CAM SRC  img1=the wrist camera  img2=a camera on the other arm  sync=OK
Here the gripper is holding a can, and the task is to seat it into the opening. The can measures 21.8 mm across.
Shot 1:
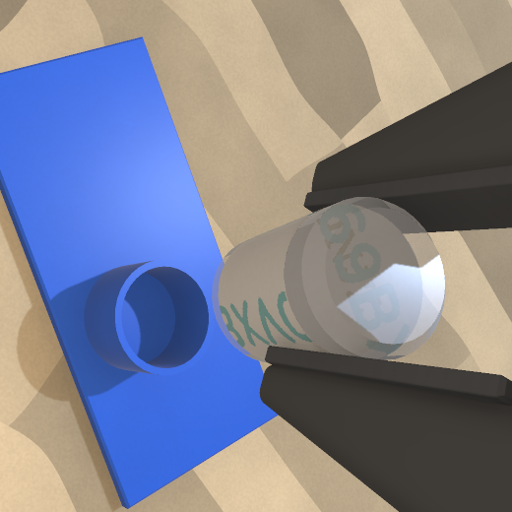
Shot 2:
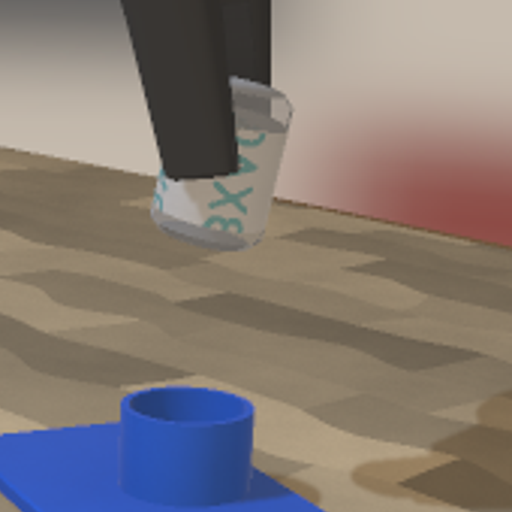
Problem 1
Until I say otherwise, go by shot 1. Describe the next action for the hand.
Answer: Swing the can's tail end 5° down in the image and 10° away from the camera, pivoting on its leading end. Move the can 3 mm down in the image and 1 mm away from the camera. Then push it straight in.
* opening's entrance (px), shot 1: [166, 317]
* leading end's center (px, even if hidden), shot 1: [264, 300]
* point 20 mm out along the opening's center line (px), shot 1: [221, 316]
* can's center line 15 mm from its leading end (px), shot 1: [316, 289]
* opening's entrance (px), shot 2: [187, 405]
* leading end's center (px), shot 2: [204, 236]
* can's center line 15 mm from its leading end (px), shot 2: [221, 160]
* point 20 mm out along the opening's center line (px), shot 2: [192, 305]
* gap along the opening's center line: 34 mm
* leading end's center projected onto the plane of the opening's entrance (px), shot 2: [196, 409]
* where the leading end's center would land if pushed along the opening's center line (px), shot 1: [160, 305]
